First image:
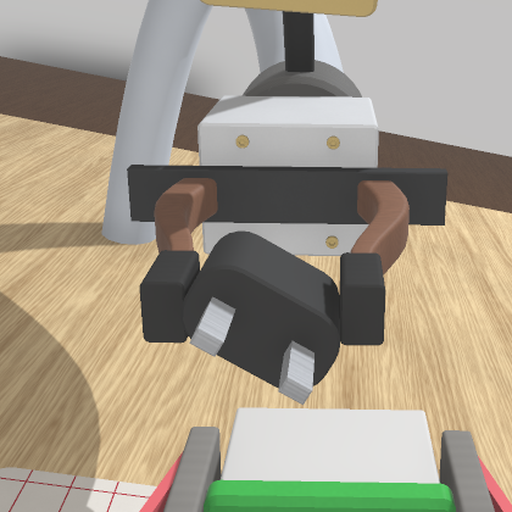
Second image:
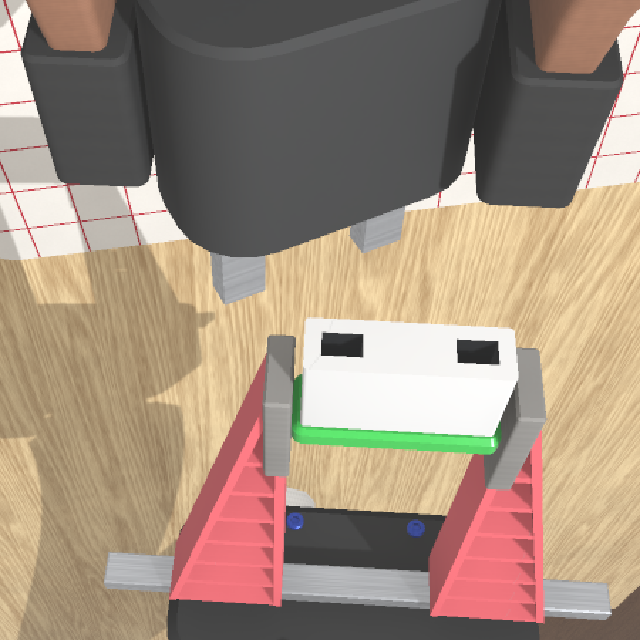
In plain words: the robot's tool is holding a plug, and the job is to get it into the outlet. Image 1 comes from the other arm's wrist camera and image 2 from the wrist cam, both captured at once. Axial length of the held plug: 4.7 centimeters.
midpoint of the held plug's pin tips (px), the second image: (308, 264)
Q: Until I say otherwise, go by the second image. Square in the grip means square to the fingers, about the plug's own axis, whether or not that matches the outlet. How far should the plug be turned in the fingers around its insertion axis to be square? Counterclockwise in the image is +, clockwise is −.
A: -30°
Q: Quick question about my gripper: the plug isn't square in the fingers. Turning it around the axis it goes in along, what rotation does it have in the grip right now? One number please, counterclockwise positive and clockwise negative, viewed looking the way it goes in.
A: 30°
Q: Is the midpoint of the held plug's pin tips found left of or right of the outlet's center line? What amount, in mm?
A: left, 17.2 mm
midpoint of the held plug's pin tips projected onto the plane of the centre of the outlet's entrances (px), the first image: (236, 430)
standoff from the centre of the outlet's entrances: 20.6 mm
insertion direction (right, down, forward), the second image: [0.00, 0.52, 0.86]
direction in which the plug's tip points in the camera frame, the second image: [0.00, 0.57, 0.82]
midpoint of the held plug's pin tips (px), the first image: (250, 368)
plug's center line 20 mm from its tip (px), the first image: (261, 327)
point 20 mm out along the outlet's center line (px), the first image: (331, 372)
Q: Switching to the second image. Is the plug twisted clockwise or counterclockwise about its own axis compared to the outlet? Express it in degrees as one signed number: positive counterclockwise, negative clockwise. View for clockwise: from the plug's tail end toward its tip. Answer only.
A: 30
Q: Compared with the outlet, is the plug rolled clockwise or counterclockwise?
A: counterclockwise
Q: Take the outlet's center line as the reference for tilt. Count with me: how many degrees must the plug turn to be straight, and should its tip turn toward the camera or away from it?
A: 3 degrees, away from the camera.
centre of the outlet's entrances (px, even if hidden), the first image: (330, 433)
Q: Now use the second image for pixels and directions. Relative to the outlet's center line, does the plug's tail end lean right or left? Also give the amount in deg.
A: 0°
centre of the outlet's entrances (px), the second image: (409, 348)
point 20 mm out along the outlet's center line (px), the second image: (427, 272)
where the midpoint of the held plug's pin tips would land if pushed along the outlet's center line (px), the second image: (303, 343)
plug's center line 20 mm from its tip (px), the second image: (314, 158)
